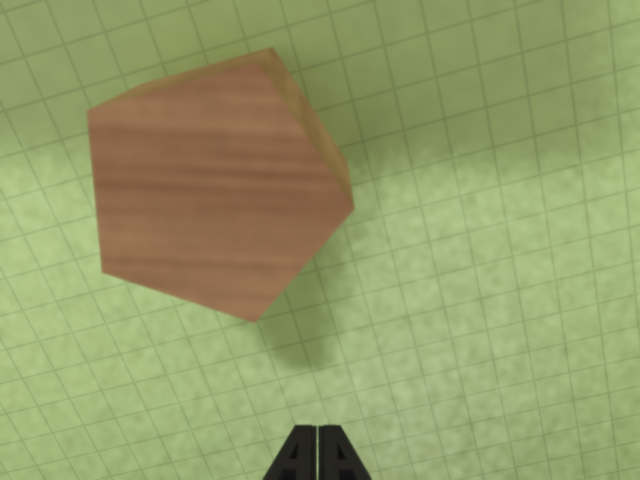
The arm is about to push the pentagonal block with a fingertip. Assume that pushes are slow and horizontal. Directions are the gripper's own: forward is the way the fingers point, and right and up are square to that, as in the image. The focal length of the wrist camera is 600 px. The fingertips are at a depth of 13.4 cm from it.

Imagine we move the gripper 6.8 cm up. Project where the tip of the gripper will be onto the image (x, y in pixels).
(319, 132)

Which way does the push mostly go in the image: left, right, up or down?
up

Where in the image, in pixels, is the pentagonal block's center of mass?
(225, 176)

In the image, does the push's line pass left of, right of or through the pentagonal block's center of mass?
Right of it

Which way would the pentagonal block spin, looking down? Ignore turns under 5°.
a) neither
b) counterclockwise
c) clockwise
b
